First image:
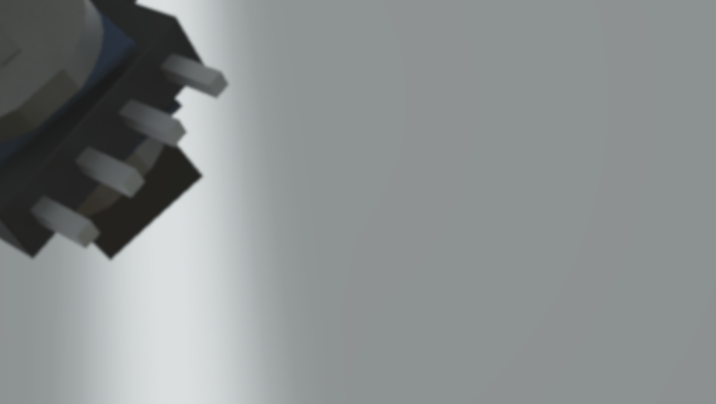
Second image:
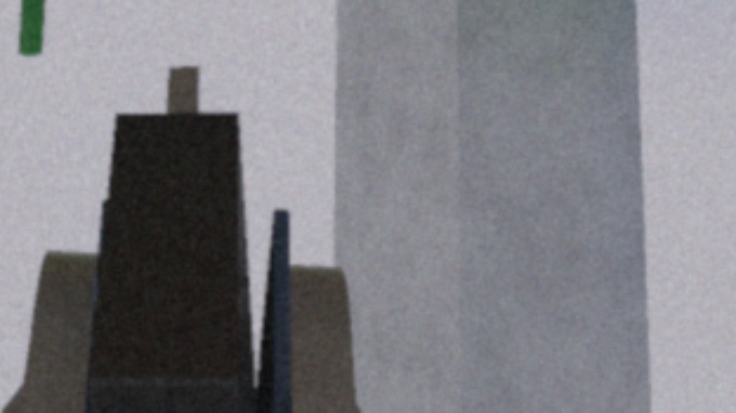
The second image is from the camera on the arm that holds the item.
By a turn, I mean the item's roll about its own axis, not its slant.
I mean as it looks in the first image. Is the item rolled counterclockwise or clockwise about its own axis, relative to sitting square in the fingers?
Clockwise

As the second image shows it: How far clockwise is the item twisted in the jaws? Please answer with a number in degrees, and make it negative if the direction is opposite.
-5
